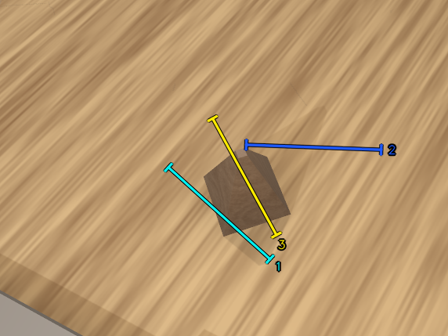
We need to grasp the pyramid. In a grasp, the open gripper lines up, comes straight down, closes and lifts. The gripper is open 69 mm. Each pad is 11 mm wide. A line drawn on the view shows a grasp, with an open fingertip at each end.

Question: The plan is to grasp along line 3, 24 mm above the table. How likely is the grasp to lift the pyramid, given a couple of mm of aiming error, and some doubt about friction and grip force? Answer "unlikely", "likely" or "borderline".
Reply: likely
